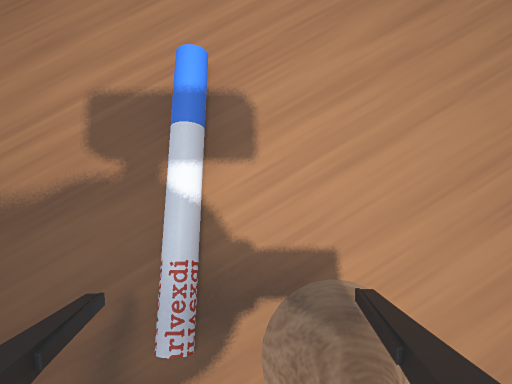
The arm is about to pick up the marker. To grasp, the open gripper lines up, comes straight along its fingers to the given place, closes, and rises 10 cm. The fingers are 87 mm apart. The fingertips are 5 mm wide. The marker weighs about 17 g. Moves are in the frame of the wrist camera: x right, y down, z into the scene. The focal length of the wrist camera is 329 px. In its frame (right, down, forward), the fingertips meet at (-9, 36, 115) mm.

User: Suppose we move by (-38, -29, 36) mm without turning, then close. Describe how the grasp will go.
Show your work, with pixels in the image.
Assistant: Open fingertips: (58, 210) and (248, 206)
Their height above the table: 8 mm
Way in: clear.
The fingers overlap it by 10 mm from their tips.
Width at the pads: 16 mm
Once gripped, the pads press on it about 10° from head-on.
Weight: about 17 g
Center of mass: (184, 188)
The pads can hold that.
Answer: It's held firmly, and lifts cleanly.

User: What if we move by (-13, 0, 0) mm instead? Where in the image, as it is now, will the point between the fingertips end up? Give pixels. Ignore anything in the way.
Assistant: (193, 296)

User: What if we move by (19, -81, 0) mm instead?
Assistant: (283, 64)

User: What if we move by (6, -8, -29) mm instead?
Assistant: (245, 302)

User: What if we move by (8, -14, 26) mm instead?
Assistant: (253, 245)

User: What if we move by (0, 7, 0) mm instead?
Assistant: (229, 317)

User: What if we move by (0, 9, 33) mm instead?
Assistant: (235, 293)

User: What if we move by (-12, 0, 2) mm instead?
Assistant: (197, 294)
